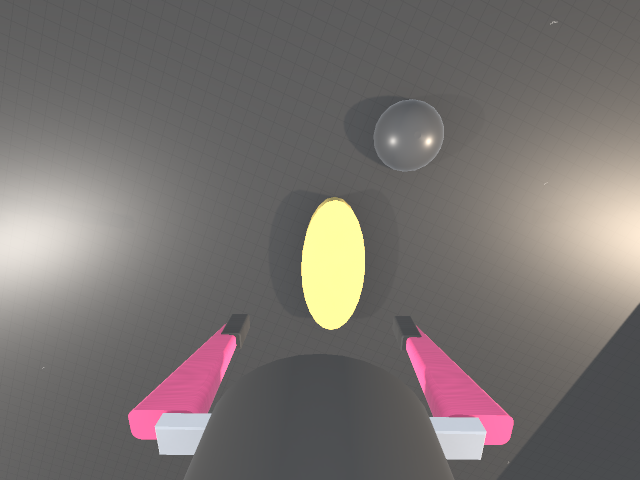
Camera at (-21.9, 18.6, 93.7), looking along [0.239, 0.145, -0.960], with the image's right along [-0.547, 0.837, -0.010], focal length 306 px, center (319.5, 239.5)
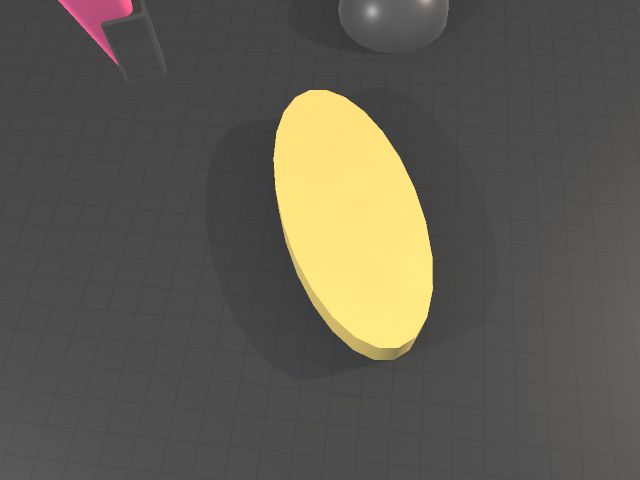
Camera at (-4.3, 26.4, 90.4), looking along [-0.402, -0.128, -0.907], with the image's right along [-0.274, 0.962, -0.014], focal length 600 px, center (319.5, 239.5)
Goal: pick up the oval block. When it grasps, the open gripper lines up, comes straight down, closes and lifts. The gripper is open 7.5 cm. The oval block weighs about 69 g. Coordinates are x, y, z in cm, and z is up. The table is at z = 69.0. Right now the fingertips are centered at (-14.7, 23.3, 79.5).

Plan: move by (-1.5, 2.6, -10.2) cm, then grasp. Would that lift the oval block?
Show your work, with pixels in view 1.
Open fingertips: (312, 258) and (401, 259)
Their height above the table: 0.3 cm
Way in: a finger hits the oval block at (311, 268).
Answer: No.

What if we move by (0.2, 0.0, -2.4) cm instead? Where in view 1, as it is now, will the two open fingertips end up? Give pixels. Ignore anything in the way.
(257, 302) and (381, 304)

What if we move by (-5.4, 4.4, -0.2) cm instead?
(377, 283) and (524, 285)
